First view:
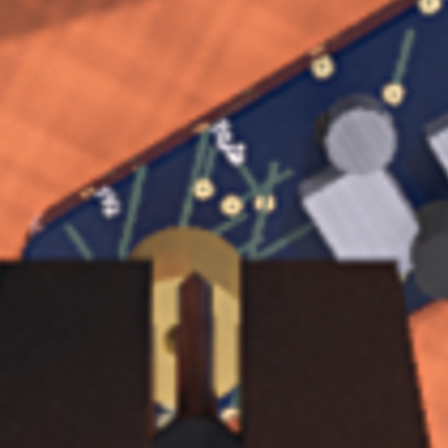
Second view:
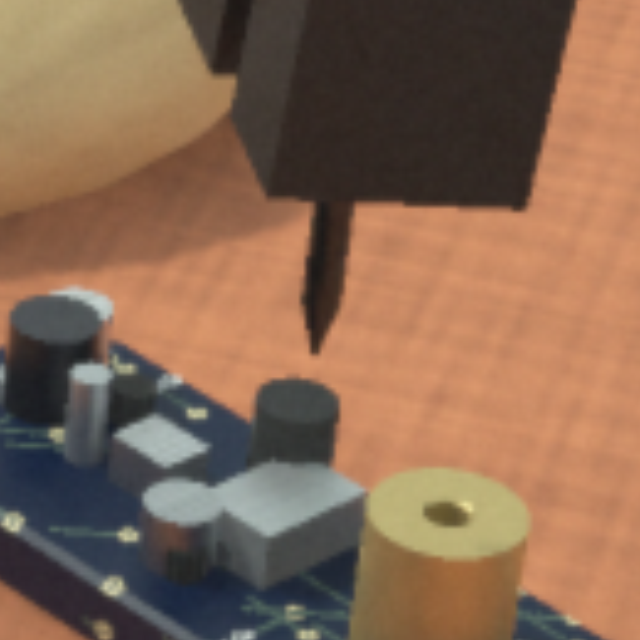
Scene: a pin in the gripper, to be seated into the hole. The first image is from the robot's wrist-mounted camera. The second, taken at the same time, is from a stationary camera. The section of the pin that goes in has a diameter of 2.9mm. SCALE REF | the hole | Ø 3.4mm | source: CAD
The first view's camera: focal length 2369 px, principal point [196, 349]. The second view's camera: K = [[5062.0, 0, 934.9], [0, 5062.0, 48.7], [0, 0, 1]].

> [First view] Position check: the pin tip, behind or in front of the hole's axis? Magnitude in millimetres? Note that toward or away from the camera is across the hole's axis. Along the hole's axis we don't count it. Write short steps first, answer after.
The first view: tip at [194, 273], hole at [183, 342]
The second view: tip at [314, 355], hole at [448, 512]
Let g be the gap along the axis, d the offset away from the first view's camera, and s the offset to the right in the first view
s ≈ 0.9 mm
In the first view it looks -5.4 mm out along the axis: 0.37 g + 0.93 d - 0.01 s = -5.4
In the second view it looks 9.6 mm out along the axis: 0.84 g + 0.18 d + 0.51 s = 9.6
Solving: g = 13.3 mm, d = -11.1 mm
Answer: 11.1 mm in front
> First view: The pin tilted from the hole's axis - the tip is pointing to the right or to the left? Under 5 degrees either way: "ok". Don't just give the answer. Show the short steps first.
Tip at [194, 273]
30 mm back along its center line: [196, 429]
If it were straight, that would be at [196, 429]
The difference has a component of 0.0 px to the right
At about 14.99 px/mm, that's 0.0 / 14.99 = 0.0 mm
Its tail end leans asin(0.0 / 30) = 0° that way
Answer: ok
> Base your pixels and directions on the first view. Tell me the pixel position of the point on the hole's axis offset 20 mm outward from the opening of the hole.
[183, 439]
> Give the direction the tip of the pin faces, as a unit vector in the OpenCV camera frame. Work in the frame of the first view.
[0.00, -0.38, 0.93]
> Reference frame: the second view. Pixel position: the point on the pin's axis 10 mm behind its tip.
[330, 232]
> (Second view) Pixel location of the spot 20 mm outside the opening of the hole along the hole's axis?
[483, 273]
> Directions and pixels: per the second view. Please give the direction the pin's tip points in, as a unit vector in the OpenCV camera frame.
[-0.17, 0.88, 0.45]
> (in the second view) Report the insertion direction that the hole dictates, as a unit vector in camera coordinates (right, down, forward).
[-0.17, 0.88, 0.45]
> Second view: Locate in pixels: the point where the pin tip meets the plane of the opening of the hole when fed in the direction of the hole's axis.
[293, 513]
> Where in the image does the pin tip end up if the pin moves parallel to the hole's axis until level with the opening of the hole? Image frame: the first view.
[194, 218]
